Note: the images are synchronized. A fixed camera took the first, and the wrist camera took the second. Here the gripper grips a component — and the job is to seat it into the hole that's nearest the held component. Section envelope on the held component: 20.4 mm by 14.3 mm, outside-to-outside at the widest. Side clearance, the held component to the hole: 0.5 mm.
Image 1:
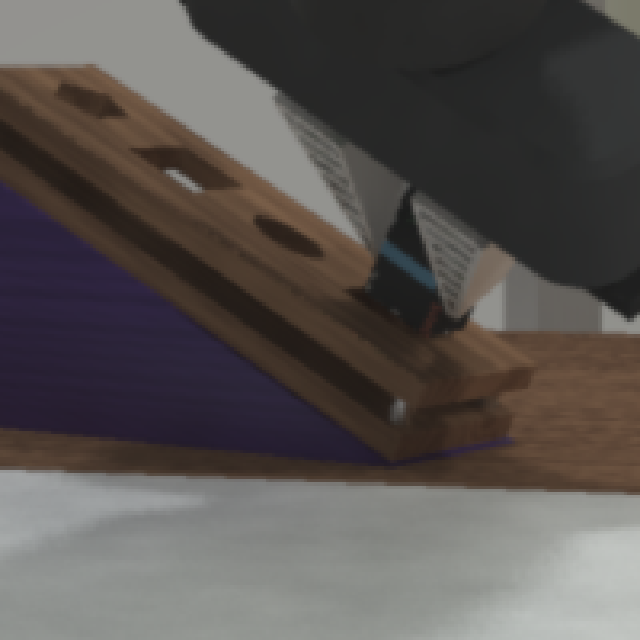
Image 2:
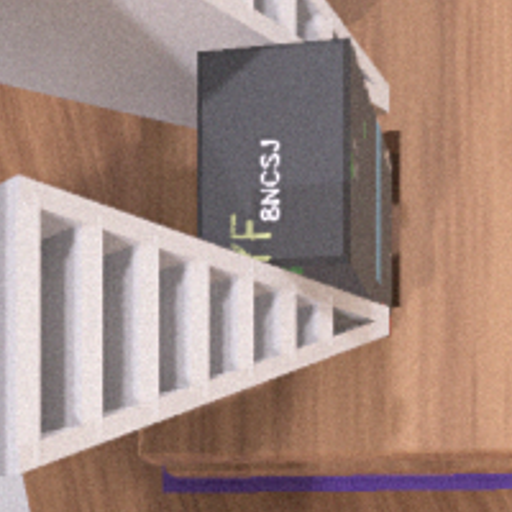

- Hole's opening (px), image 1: (394,310)
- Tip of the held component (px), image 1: (412,312)
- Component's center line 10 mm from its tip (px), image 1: (429,274)
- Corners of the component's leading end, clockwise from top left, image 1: (365,293), (399,286), (459,330), (426,338)
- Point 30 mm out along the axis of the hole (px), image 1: (444,194)
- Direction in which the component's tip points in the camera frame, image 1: [-0.35, 0.81, 0.48]
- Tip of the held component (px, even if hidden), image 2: (331,254)
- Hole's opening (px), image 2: (336,221)
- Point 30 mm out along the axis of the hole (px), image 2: (302,113)
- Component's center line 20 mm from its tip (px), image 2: (299,200)
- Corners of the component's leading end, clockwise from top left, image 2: (277,177), (386,169), (386,332), (277,337)
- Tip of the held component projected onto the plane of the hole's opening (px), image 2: (333,260)
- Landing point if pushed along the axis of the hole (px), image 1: (409,320)
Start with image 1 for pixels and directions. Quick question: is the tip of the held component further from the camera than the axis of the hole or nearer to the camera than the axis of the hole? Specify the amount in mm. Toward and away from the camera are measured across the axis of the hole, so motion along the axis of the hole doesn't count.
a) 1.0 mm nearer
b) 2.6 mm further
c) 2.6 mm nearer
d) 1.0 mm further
c
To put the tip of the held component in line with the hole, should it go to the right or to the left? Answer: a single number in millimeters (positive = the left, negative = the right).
3.9
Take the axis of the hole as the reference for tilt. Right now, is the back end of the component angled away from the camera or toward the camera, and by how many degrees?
Toward the camera, 4 degrees
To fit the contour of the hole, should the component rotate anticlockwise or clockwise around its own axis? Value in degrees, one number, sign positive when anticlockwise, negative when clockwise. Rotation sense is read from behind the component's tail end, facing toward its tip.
0
